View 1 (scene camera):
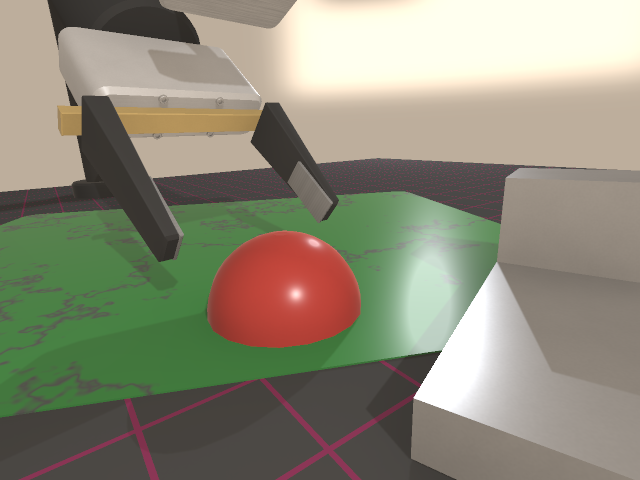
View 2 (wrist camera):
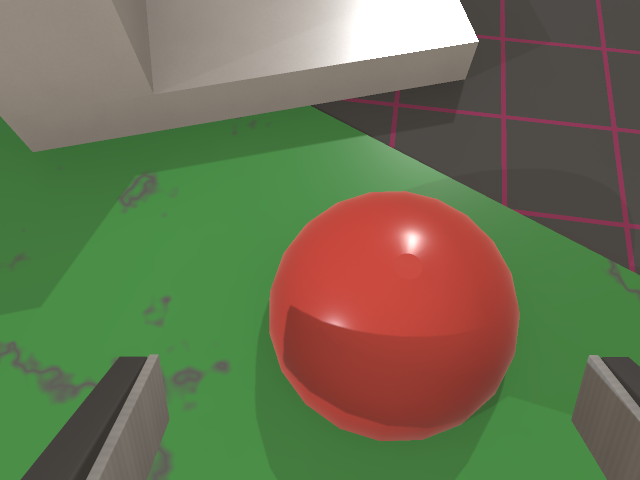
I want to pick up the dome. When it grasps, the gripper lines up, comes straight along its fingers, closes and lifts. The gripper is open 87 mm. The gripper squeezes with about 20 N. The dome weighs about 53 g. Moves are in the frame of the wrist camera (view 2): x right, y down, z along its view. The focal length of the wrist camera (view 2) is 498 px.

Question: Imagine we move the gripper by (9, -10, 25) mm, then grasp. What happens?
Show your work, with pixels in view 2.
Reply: Open fingertips: (228, 320) and (564, 320)
Their height above the table: 13 mm
Way in: clear.
The fingers overlap it by 21 mm from their tips.
Width at the pads: 62 mm
Once gripped, the pads press on it about 25° from head-on.
Weight: about 53 g
Center of mass: (395, 297)
The pads can hold that.
Answer: It's held firmly, and lifts cleanly.

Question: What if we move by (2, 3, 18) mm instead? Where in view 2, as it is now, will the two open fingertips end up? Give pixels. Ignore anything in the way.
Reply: (193, 378) and (547, 379)

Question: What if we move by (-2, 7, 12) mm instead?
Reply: (174, 400) and (545, 401)
